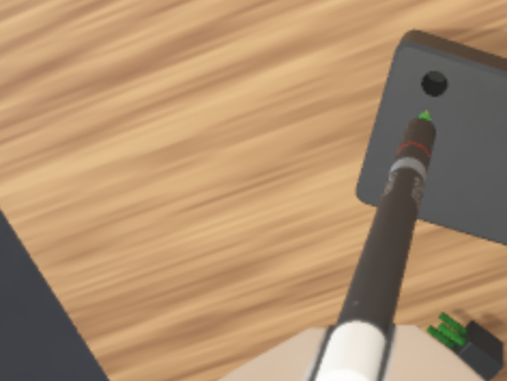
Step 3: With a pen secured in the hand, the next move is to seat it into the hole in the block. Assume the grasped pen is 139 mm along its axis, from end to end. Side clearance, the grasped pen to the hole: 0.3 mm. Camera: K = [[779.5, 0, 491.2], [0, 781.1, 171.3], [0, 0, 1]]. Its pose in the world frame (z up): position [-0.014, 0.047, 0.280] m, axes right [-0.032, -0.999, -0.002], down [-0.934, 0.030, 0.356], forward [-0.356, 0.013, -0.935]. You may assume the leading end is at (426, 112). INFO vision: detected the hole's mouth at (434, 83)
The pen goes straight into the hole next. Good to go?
Yes. It's lined up and straight, so guide it straight in.
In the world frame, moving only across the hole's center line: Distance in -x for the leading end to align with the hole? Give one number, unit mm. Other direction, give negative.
0.0
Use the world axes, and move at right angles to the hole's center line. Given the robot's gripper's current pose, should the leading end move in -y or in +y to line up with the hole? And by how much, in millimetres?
0.1 mm -y
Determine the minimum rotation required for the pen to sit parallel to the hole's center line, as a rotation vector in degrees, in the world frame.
[0, -1, 0]
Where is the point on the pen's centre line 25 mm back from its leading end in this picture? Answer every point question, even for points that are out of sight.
(419, 137)
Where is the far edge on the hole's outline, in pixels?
(431, 96)
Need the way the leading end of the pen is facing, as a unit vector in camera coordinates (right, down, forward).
[0.00, -0.35, 0.94]
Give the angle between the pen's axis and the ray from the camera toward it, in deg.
17
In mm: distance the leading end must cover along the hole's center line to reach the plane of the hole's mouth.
Can't tell exactly from this far: about 23 to 50 mm. A closer look would help.
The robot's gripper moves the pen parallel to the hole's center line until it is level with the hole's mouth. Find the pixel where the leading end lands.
(434, 83)
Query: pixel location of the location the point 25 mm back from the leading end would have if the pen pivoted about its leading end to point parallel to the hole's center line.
(419, 138)
